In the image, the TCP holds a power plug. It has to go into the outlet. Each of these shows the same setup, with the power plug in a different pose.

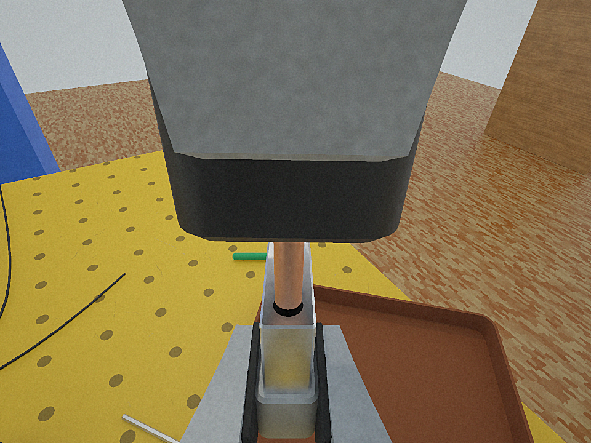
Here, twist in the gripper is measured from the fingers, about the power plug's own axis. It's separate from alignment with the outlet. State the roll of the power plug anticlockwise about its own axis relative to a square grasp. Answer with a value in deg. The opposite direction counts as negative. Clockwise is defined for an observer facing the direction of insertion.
0

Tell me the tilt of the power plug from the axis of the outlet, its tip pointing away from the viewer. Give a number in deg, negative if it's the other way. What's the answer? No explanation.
0
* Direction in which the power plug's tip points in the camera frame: [-0.02, 0.84, 0.55]

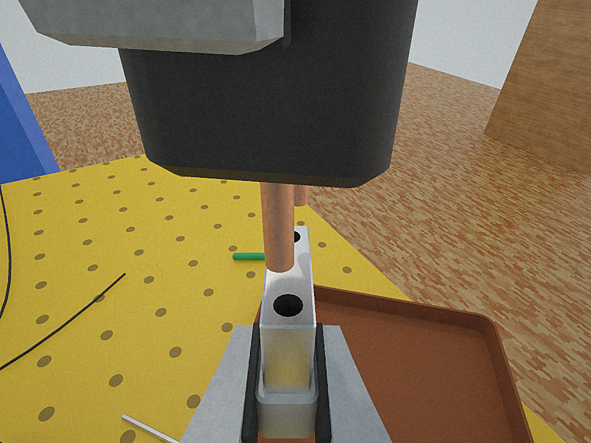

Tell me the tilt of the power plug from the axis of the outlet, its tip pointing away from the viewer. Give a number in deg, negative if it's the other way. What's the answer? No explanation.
0
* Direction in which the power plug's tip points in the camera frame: [0.00, 0.83, 0.55]

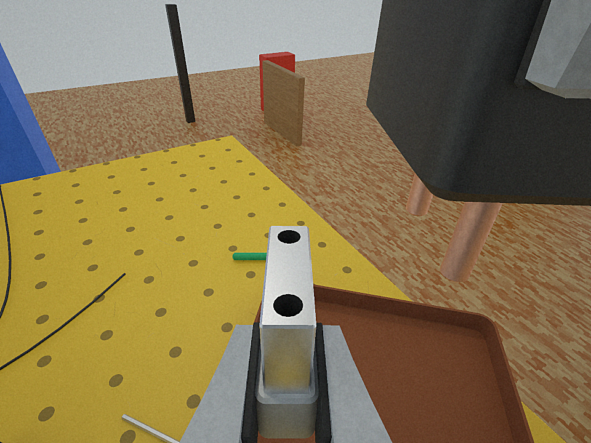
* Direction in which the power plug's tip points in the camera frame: [-0.04, 0.83, 0.55]

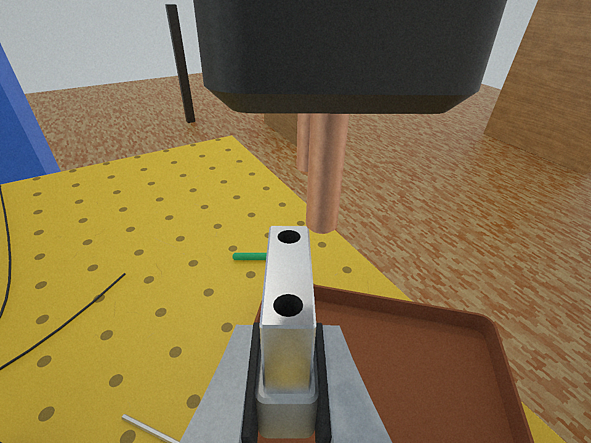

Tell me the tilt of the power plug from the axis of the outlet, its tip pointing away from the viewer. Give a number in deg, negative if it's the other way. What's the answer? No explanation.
0
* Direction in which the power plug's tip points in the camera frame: [-0.02, 0.84, 0.55]

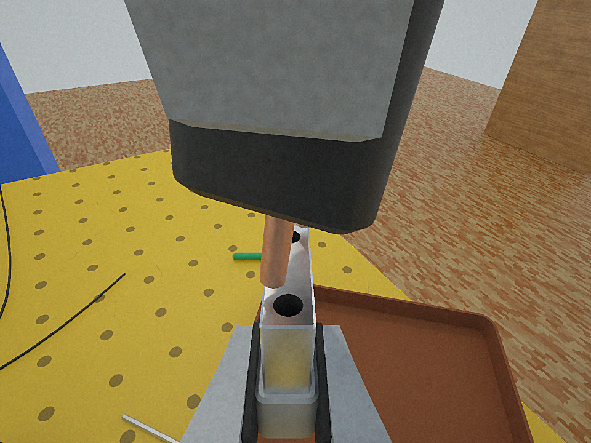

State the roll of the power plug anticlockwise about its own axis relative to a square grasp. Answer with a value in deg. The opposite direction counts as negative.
-5

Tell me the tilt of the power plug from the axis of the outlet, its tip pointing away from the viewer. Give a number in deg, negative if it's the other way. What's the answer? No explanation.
0
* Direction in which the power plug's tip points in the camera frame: [-0.13, 0.83, 0.55]

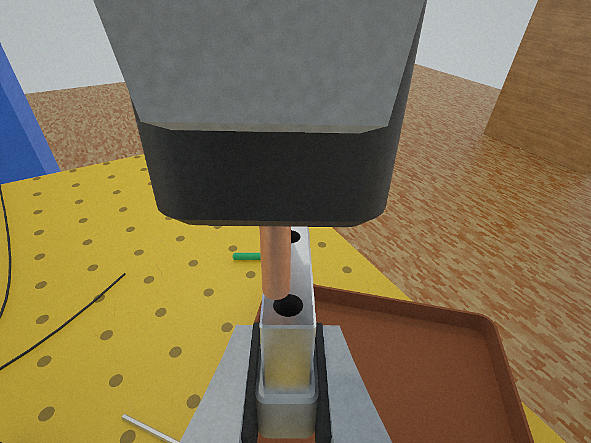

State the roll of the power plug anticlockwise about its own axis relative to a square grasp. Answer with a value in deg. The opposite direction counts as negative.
0

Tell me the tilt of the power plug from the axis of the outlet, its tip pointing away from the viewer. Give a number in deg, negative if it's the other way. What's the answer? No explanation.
0
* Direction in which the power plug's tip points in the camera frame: [-0.02, 0.84, 0.55]

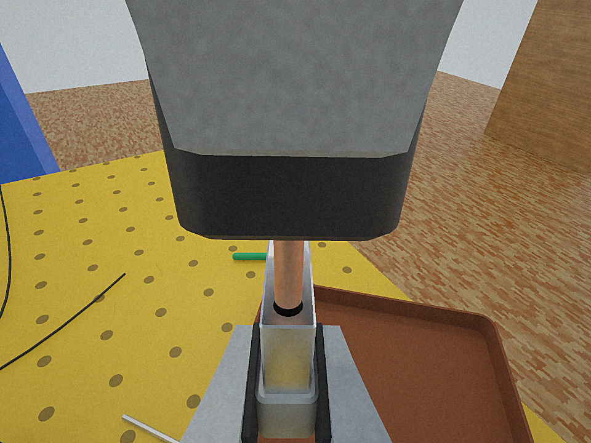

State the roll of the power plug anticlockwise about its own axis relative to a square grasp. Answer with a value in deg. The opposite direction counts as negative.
0

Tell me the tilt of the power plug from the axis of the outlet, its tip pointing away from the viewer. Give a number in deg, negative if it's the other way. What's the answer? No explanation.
0
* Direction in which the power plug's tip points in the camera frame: [-0.02, 0.84, 0.54]

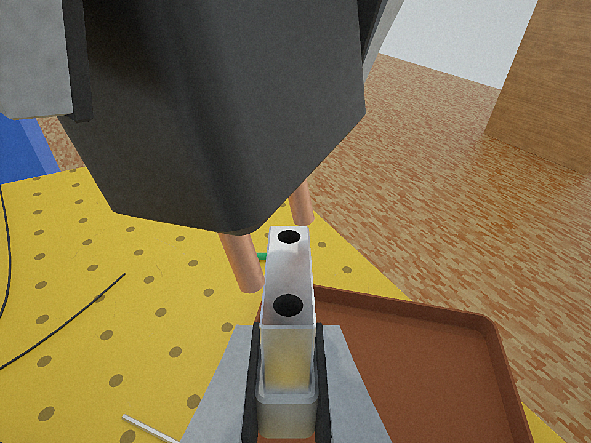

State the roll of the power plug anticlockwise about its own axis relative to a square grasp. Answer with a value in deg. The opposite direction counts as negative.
3
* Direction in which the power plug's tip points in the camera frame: [0.19, 0.82, 0.54]
